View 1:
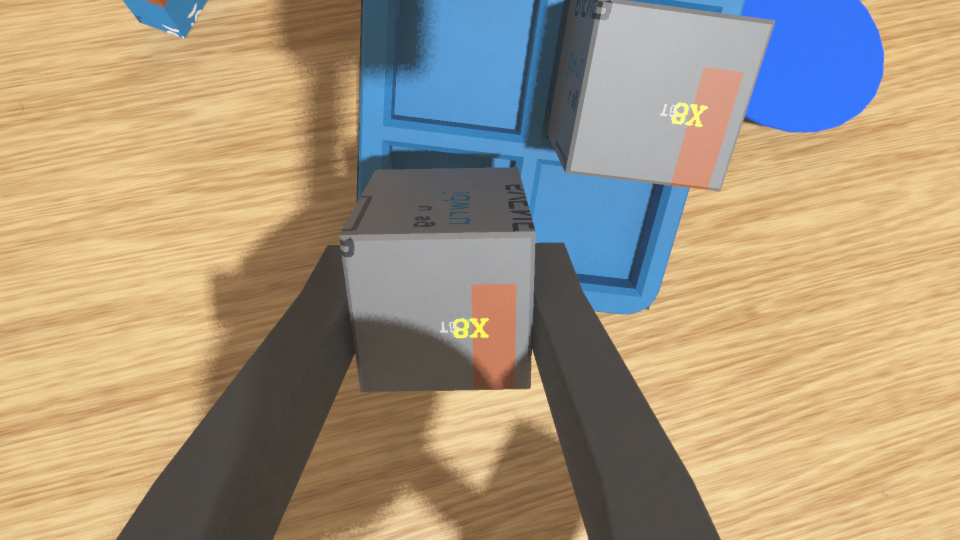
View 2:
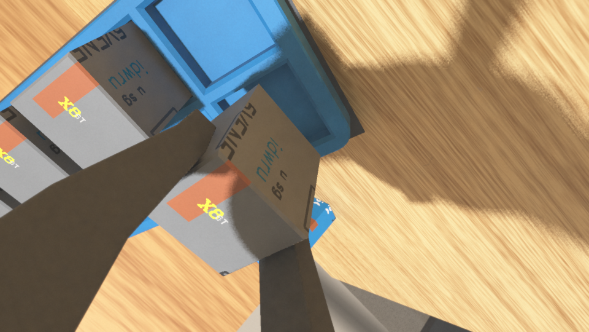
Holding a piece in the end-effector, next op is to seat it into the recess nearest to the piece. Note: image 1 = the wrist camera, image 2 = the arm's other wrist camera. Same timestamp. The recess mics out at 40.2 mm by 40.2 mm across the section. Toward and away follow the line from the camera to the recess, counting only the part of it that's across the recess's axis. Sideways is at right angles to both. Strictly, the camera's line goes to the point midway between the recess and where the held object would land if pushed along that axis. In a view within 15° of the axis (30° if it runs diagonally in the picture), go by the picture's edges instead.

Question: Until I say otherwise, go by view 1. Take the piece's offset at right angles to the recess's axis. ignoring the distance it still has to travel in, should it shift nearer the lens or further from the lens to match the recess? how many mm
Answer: further from the lens, 3 mm

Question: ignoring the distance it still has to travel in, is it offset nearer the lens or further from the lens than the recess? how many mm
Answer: nearer the lens, 3 mm

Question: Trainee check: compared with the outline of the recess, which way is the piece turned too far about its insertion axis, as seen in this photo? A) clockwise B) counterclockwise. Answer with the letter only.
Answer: B

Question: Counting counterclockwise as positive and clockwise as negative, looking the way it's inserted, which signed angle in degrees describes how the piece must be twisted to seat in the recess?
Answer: -8°

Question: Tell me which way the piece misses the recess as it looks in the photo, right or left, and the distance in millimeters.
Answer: Right, 2 millimeters

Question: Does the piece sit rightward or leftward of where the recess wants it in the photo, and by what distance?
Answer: Rightward, 2 mm

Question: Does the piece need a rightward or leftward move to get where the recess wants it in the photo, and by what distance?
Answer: Leftward, 2 mm
